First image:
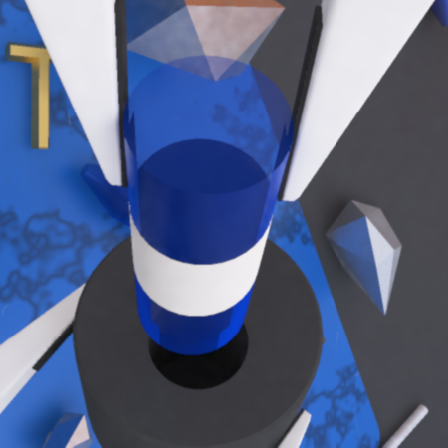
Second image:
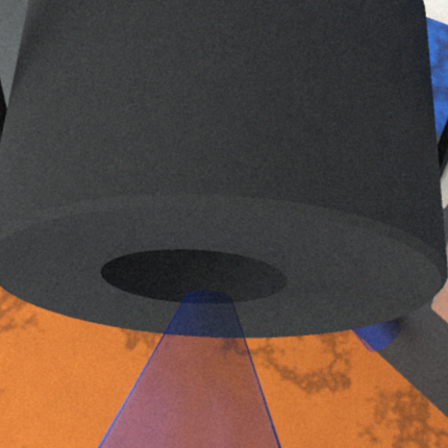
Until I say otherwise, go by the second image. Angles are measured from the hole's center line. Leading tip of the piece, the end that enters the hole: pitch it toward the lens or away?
Toward the lens
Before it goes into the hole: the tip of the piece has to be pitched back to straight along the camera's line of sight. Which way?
Toward the lens
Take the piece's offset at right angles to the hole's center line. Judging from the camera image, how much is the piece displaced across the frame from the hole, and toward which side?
2 mm toward the right
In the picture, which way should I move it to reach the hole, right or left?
left
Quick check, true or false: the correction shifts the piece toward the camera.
False
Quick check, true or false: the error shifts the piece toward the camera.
True
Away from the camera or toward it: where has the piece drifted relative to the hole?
Toward it
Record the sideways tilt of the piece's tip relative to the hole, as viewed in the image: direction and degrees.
Right, 3°
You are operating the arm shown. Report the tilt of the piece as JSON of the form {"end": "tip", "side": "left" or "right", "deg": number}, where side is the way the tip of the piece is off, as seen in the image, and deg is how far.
{"end": "tip", "side": "right", "deg": 3}
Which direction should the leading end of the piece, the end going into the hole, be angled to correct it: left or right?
left
